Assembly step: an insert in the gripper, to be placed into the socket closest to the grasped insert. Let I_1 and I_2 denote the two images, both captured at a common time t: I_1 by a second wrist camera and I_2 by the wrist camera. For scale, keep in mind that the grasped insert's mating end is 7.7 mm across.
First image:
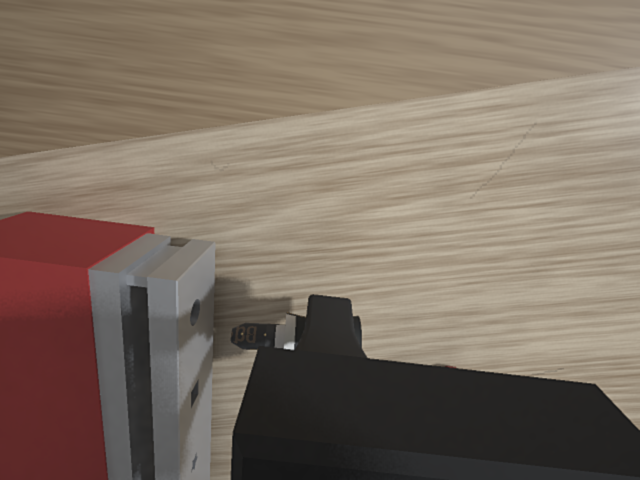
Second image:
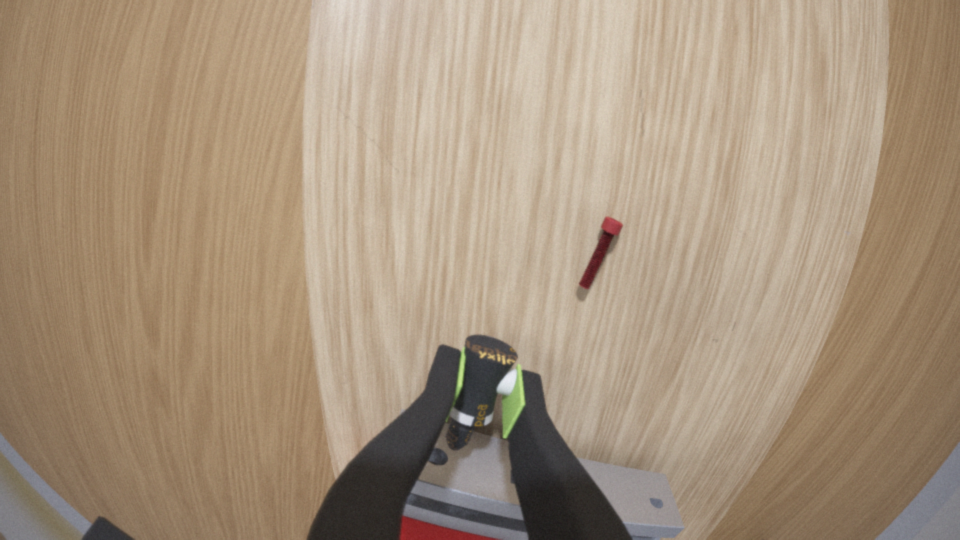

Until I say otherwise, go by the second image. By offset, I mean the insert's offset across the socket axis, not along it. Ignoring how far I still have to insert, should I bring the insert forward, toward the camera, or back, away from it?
I should bring it back.
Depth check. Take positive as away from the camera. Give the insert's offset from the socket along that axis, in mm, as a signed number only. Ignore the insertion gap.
-4.6
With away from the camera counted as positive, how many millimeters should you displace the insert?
4.6 mm
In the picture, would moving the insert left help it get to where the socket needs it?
Yes
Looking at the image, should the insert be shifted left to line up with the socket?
Yes
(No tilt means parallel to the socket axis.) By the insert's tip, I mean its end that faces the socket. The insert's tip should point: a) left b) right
a
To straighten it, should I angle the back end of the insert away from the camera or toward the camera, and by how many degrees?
Toward the camera, 5 degrees
